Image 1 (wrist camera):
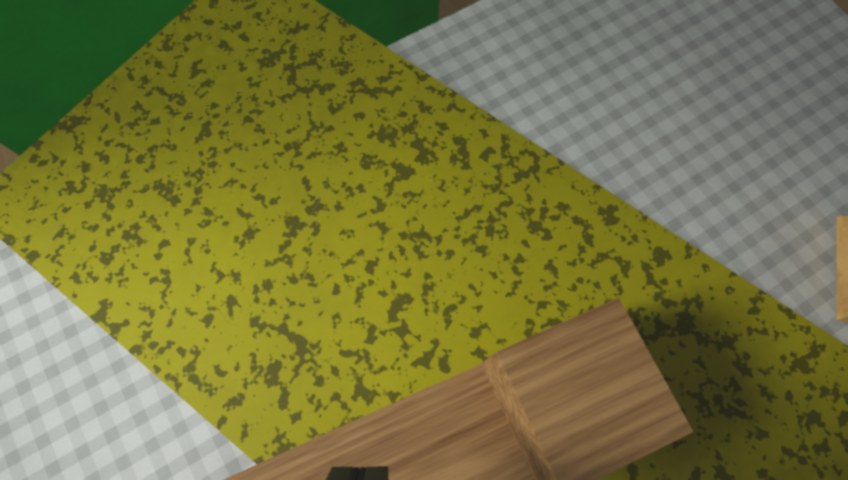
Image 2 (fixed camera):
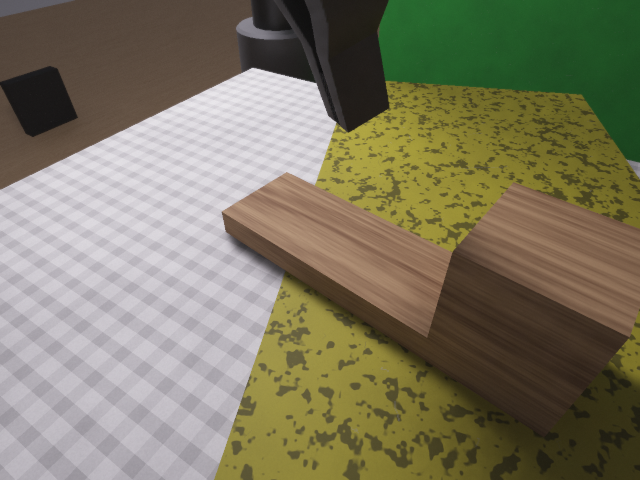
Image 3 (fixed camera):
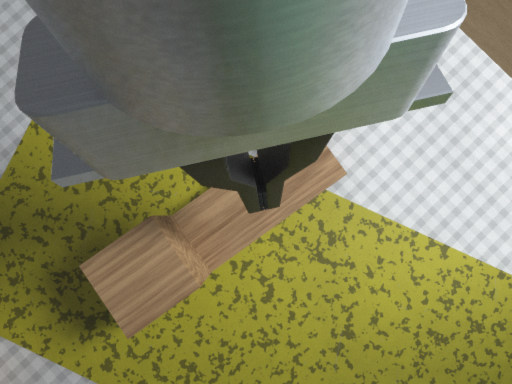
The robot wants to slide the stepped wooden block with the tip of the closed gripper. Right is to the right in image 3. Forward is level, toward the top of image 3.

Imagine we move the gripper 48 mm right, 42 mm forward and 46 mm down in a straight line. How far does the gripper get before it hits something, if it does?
All the way
